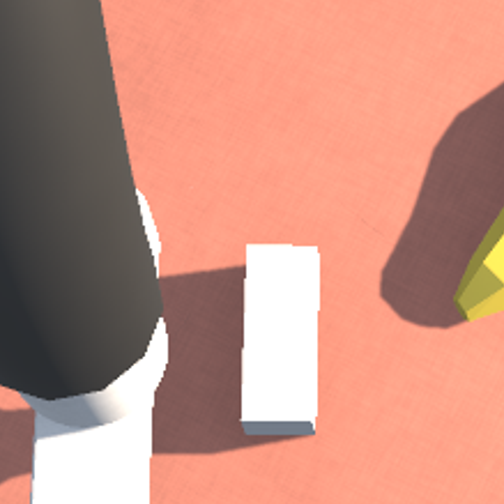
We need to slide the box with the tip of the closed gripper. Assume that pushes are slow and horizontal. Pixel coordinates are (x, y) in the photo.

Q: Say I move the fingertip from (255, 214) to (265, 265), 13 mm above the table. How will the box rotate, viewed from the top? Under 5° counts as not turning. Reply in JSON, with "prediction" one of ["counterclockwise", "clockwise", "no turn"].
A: {"prediction": "no turn"}
